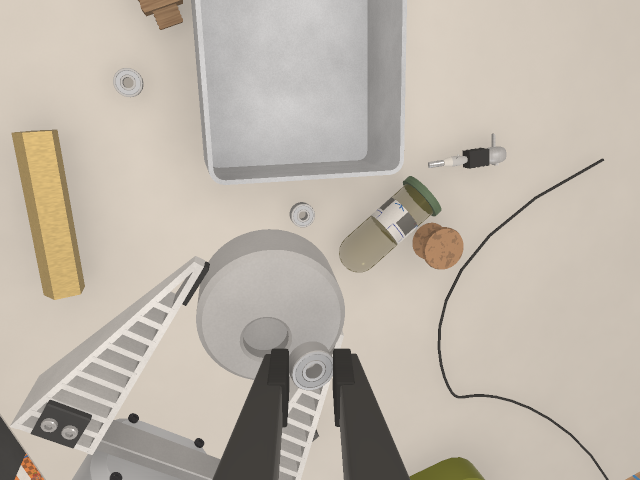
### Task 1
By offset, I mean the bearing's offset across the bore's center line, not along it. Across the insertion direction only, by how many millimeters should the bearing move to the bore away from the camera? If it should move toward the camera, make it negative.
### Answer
-5.5 mm
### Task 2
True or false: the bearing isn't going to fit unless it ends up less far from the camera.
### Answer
True
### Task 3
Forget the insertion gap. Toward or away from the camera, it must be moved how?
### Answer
Toward the camera
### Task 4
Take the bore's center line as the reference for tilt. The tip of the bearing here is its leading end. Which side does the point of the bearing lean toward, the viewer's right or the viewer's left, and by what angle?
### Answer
The viewer's left, 9.8°
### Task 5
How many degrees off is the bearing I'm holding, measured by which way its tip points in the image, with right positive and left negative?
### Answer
-9.8°
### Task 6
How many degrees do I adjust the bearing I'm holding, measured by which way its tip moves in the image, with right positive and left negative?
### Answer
9.8°
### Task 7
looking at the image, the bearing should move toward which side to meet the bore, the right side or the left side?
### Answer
the left side
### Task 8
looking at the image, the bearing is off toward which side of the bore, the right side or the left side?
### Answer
the right side
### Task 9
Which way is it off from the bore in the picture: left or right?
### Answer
Right
